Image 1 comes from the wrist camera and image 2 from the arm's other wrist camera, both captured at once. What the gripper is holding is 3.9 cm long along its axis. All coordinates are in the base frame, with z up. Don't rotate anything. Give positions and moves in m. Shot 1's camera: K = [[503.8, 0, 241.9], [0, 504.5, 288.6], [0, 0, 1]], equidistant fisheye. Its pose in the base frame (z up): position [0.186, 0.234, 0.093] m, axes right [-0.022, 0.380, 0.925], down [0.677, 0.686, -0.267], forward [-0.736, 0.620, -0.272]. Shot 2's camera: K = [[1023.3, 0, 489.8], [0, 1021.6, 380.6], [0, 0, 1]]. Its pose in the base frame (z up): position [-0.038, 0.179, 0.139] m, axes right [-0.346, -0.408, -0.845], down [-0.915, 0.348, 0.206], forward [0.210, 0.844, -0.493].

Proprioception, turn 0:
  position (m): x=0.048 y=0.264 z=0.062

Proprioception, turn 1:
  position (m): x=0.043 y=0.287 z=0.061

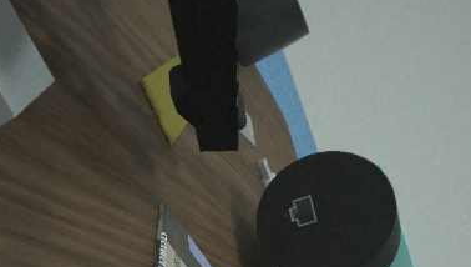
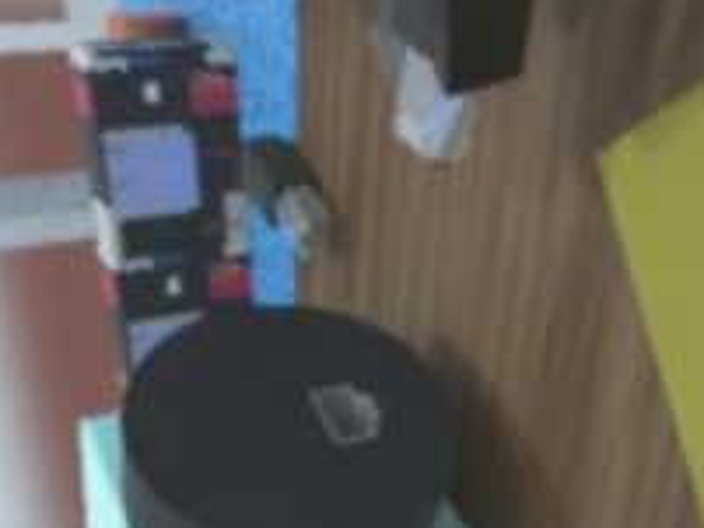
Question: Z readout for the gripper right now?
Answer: 0.061 m
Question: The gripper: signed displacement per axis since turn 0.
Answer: x=-0.005 y=0.023 z=-0.001
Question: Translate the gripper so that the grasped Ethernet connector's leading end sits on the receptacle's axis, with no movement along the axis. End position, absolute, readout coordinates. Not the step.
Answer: x=0.043 y=0.287 z=0.067
